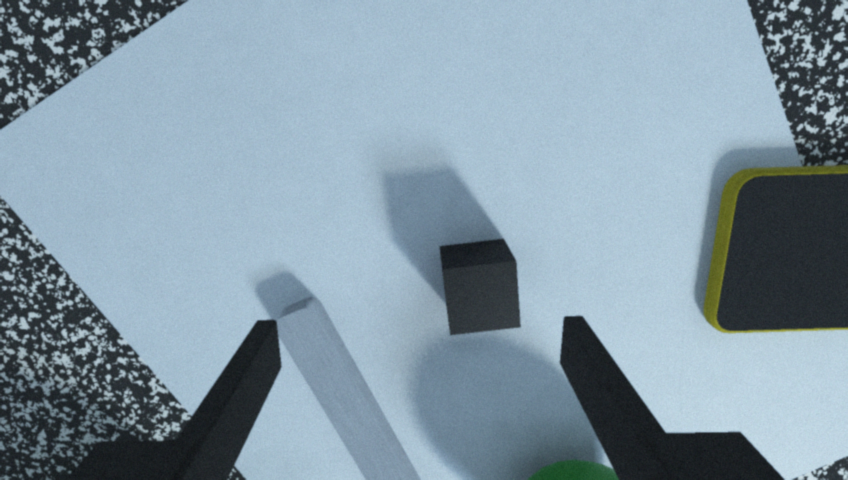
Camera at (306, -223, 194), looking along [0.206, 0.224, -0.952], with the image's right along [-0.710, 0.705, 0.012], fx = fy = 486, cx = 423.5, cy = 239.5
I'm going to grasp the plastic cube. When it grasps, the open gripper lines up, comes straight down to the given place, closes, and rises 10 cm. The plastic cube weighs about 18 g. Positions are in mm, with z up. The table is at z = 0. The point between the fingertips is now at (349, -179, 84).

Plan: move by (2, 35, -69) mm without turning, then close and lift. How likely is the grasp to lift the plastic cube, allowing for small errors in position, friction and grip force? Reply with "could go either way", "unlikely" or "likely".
likely
